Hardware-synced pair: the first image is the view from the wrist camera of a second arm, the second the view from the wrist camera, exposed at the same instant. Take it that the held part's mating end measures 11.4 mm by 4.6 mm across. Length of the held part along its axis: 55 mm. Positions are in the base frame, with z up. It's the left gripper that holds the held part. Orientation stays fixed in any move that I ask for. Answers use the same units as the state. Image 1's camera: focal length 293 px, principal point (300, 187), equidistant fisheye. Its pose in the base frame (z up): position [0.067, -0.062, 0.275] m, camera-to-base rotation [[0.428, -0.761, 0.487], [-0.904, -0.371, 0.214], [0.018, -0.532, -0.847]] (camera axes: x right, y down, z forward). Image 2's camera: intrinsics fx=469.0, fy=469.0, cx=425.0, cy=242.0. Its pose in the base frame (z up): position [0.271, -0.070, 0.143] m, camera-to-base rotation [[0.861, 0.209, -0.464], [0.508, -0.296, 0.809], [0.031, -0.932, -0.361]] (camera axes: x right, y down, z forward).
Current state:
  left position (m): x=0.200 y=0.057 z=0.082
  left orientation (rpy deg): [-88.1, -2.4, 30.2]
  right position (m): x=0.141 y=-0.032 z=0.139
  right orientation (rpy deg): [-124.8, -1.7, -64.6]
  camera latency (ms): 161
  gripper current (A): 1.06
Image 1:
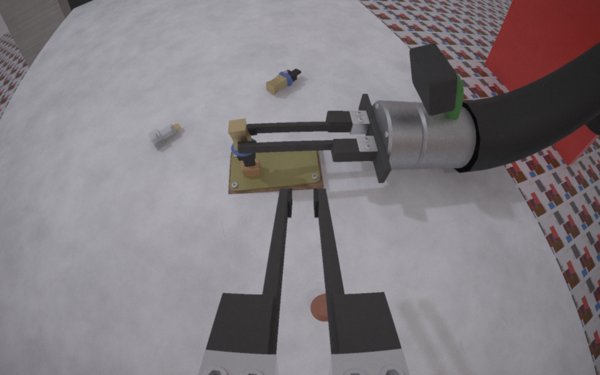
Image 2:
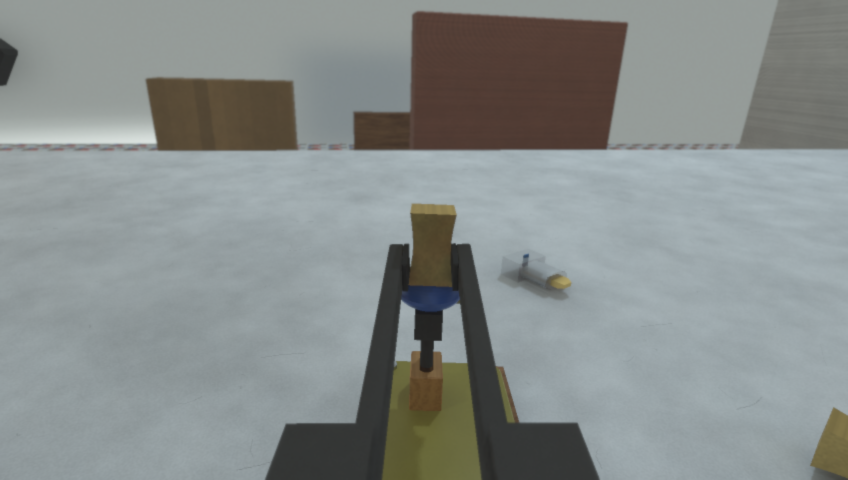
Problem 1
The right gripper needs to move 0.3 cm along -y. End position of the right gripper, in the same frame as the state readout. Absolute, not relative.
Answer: x=0.141 y=-0.035 z=0.139
